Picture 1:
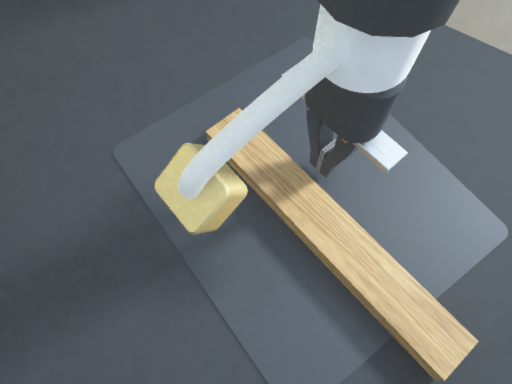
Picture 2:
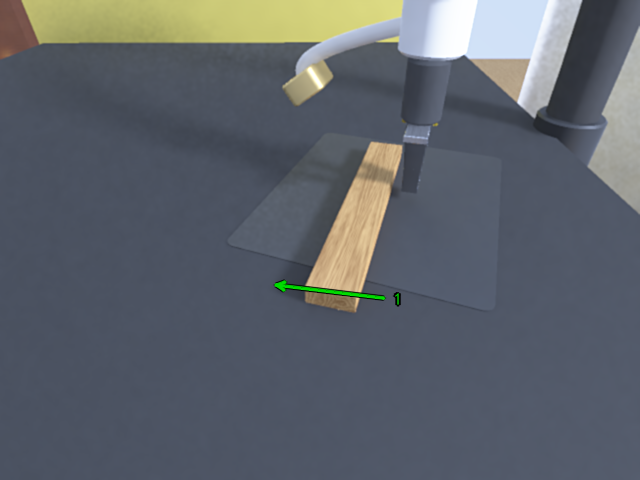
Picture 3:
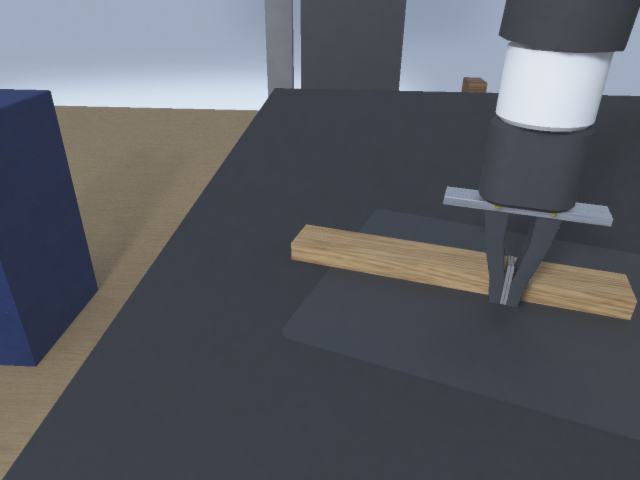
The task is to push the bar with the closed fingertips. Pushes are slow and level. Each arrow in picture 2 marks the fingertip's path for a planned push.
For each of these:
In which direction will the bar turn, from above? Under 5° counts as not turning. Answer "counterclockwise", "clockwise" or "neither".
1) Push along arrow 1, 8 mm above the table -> clockwise
